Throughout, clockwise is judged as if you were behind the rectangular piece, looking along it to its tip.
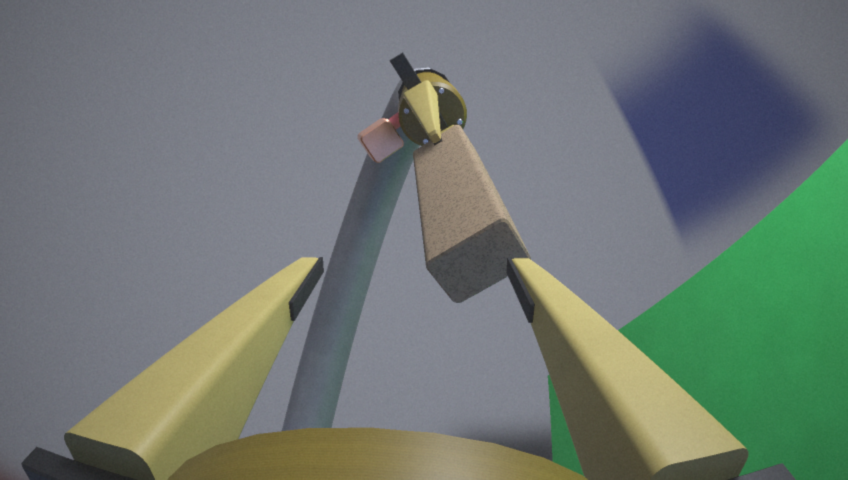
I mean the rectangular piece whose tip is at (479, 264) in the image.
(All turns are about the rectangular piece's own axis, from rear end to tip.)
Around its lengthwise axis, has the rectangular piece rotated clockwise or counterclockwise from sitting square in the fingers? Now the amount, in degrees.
clockwise, 3°
